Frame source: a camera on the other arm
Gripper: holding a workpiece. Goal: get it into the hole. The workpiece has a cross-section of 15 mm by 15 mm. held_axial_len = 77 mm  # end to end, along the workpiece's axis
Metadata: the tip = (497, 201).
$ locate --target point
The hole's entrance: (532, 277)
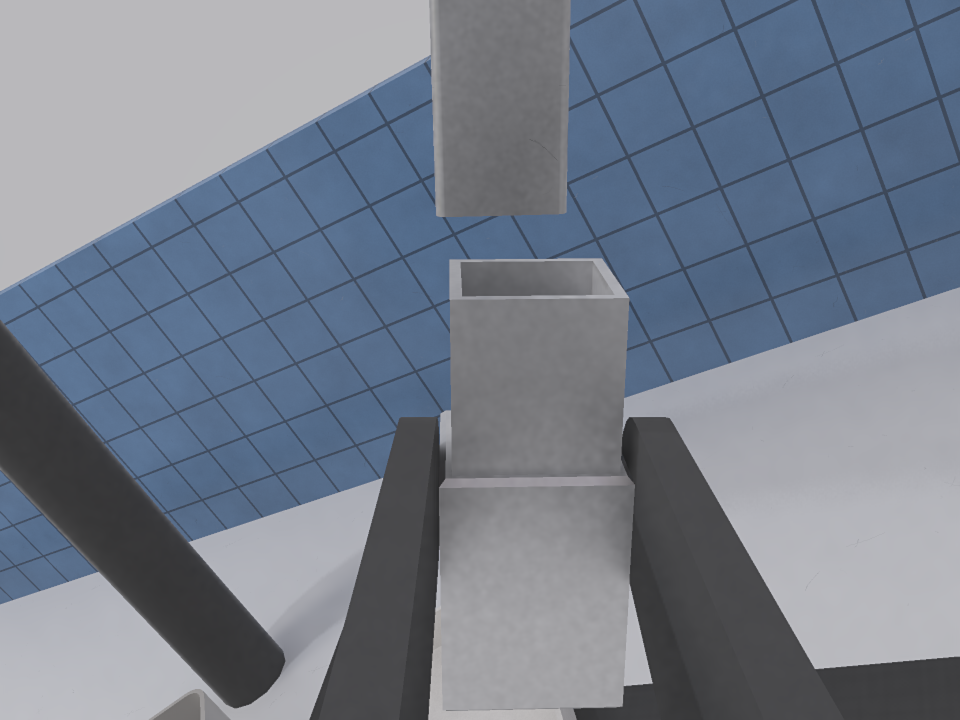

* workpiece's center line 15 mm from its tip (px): (496, 72)
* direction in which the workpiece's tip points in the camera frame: [0.01, 0.93, 0.38]
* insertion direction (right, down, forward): [0.00, 0.95, 0.32]
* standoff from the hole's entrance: 0.8 cm
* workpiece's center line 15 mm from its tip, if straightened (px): (498, 71)
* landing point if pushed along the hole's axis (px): (497, 266)

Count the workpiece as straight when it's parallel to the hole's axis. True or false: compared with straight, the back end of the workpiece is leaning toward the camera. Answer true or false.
true

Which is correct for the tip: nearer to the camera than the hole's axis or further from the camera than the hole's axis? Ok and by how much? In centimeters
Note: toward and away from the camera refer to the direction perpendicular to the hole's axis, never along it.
further, 0.5 cm

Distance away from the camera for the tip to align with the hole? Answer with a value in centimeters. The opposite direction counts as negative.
-0.5

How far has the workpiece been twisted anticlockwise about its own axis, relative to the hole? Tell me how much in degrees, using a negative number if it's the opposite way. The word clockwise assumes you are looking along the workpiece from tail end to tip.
0.9

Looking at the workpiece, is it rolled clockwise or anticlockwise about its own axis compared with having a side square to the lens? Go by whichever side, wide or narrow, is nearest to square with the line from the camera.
anticlockwise
